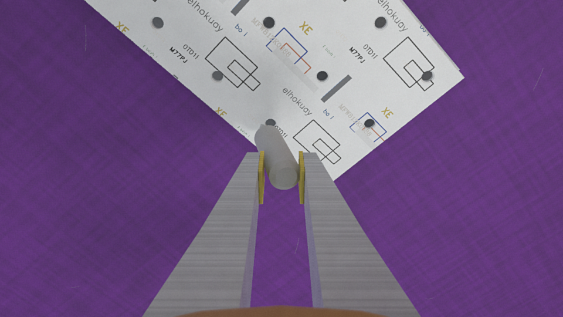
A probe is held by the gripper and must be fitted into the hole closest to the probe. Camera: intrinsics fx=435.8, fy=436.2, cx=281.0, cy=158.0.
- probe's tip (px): (261, 124)
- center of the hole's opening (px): (270, 124)
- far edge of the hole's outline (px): (270, 128)
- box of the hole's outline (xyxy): [265, 119, 275, 128]
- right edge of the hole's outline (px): (275, 124)
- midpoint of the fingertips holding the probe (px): (281, 166)
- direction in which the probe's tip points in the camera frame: [-0.20, -0.40, 0.90]
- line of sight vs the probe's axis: 21°
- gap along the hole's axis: 0.8 mm
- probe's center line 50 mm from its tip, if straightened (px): (254, 183)
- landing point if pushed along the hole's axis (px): (261, 123)
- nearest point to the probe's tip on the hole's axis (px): (270, 124)
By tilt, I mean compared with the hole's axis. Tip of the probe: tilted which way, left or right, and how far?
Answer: 11° to the left
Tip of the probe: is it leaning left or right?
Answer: Left.
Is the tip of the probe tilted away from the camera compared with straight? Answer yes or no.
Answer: yes
